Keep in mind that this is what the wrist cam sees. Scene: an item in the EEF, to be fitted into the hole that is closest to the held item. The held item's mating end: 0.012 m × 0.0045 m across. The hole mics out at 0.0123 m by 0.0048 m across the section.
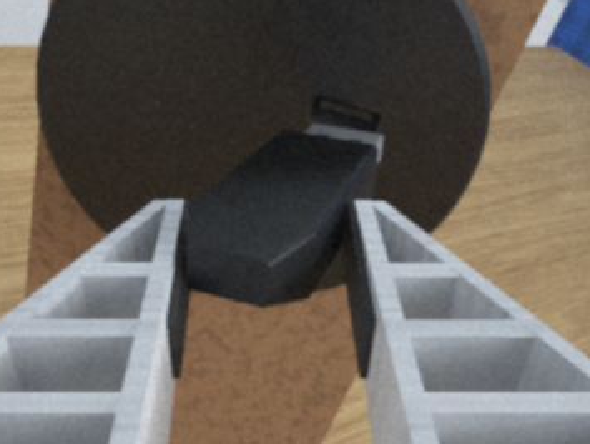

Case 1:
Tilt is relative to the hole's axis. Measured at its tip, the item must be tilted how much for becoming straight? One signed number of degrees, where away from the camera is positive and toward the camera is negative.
-13°

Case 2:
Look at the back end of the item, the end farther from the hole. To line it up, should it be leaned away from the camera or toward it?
Away

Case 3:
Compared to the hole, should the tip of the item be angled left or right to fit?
Left.

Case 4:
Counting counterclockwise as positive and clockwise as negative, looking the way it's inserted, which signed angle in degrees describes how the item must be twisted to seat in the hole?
-14°
